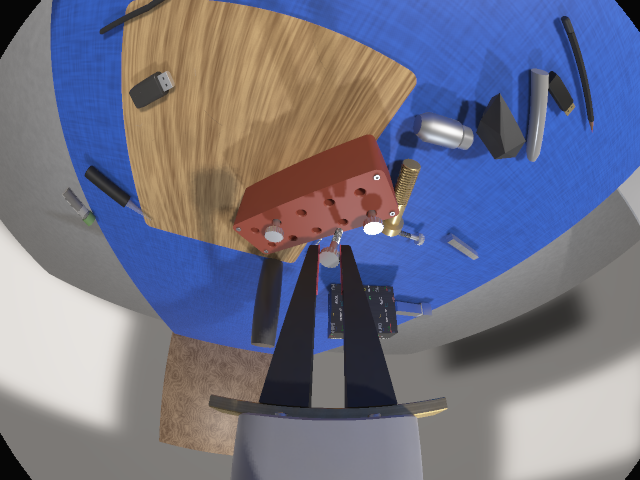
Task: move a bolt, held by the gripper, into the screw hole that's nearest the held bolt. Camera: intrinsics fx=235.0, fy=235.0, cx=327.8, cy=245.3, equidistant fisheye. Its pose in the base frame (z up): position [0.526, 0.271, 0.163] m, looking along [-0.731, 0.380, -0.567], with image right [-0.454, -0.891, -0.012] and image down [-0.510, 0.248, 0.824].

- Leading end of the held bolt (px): (339, 230)
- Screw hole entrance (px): (343, 222)
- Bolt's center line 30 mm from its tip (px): (330, 255)
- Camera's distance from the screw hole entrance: 18.1 cm
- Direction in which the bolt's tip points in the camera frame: [0.23, -0.59, 0.77]
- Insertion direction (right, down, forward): [0.01, -0.82, 0.57]
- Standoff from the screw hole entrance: 0.0049 m
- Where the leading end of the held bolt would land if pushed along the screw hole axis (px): (339, 225)
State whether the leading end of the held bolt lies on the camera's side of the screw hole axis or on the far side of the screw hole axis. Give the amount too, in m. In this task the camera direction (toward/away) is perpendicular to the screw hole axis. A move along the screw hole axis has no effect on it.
Far side, 0.0042 m
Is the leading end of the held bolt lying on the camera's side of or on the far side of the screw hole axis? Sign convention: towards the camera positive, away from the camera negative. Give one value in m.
-0.0042
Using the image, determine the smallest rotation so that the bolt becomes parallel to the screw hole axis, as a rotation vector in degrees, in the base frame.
[4, -21, 0]
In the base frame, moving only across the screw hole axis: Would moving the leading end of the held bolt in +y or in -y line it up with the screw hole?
-y
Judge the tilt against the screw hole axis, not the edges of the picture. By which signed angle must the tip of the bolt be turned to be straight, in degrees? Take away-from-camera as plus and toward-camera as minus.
-18°
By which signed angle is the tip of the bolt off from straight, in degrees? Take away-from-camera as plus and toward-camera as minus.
+18°
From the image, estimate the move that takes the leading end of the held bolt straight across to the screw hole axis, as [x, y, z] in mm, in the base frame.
[2.6, -4.4, 0.0]
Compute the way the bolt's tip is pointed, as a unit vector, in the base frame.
[-0.37, -0.06, -0.93]
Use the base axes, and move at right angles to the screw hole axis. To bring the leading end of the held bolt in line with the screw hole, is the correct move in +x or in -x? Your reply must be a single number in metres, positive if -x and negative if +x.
-0.0026
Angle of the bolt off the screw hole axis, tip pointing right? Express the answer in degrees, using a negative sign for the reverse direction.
12
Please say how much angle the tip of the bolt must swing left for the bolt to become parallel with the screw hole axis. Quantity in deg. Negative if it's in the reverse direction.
12
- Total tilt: 22°
